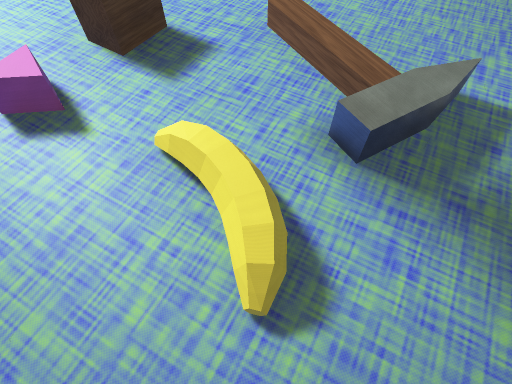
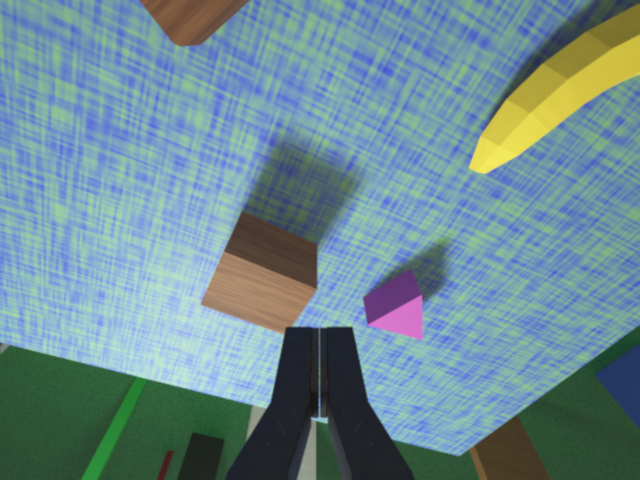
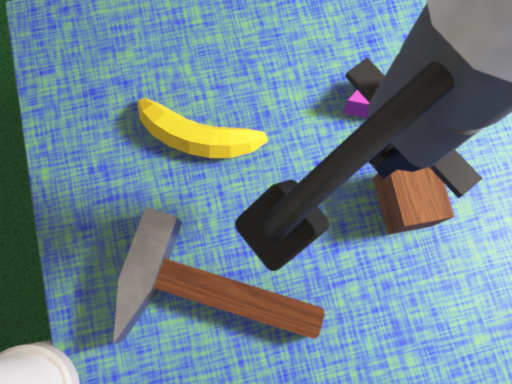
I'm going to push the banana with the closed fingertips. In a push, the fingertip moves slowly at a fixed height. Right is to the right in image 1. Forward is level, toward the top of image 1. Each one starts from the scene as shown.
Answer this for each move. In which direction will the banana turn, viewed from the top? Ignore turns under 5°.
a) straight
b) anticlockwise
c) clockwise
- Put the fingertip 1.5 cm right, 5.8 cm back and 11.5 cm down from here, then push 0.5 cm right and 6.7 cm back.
b
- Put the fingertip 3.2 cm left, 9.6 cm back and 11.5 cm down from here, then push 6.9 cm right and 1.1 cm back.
c
